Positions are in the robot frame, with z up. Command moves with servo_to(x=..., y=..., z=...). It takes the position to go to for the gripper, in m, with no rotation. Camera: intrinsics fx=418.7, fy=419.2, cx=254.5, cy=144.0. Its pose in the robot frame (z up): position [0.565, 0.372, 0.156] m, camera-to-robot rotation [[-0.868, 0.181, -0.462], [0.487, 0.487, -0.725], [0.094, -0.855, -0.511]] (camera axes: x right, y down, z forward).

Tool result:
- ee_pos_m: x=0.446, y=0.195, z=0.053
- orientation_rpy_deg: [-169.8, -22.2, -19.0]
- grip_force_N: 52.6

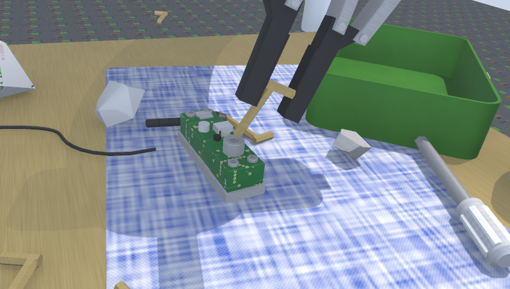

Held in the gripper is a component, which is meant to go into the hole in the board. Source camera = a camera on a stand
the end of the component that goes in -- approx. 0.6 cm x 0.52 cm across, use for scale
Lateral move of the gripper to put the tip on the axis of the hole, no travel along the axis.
servo_to(x=0.449, y=0.196, z=0.053)
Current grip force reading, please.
52.6 N
